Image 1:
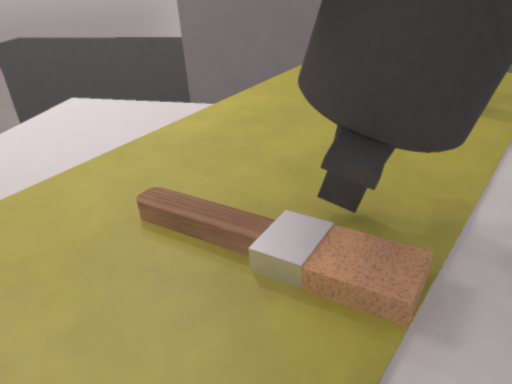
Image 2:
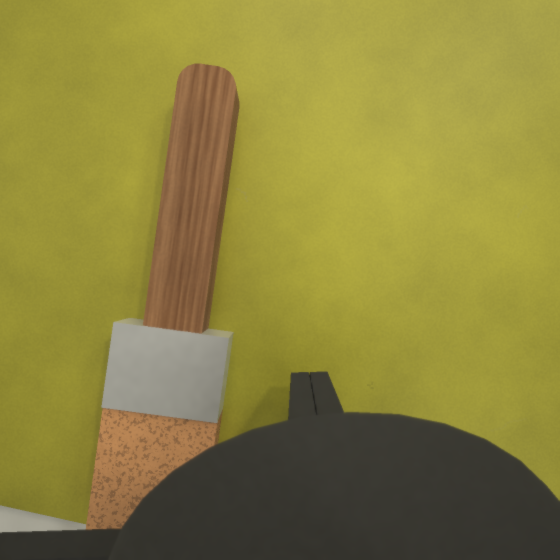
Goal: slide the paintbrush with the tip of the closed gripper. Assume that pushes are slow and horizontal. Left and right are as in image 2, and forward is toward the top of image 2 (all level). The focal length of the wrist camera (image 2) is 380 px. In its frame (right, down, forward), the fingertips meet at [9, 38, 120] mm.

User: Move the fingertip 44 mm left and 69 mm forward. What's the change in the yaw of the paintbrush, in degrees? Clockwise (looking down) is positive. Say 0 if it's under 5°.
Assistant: -15
